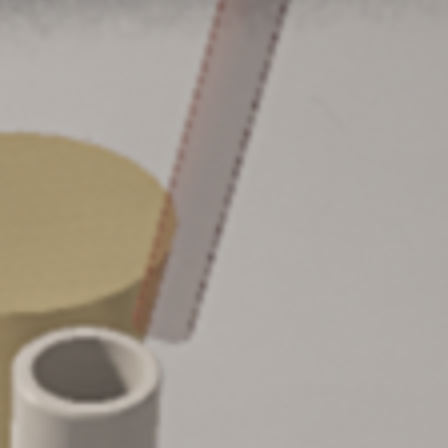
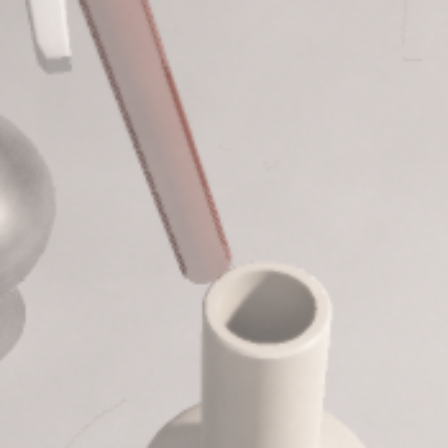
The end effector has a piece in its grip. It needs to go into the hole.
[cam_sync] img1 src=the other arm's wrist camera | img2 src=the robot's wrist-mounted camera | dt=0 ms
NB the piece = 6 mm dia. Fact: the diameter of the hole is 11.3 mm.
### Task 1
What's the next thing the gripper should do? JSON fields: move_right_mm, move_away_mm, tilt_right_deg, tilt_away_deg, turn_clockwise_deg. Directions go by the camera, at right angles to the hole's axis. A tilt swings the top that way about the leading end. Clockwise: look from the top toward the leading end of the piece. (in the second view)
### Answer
{"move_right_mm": 7.0, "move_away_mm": -1.0, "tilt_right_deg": 11, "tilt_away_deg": 10, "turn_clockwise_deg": 0}
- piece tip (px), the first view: (161, 328)
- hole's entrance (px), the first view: (87, 369)
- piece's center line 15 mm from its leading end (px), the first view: (202, 185)
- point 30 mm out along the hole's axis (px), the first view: (96, 100)
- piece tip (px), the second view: (205, 261)
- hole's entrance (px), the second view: (266, 306)
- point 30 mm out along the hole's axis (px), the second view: (277, 112)
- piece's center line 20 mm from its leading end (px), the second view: (169, 159)
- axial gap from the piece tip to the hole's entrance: 6.3 mm
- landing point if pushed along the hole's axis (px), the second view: (205, 298)
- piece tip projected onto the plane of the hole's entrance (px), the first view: (158, 380)
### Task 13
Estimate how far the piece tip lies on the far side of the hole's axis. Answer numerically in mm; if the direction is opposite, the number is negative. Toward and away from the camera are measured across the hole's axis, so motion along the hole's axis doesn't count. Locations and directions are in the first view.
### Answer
-1.2
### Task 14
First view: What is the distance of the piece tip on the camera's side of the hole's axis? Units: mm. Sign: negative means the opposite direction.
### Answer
1.2
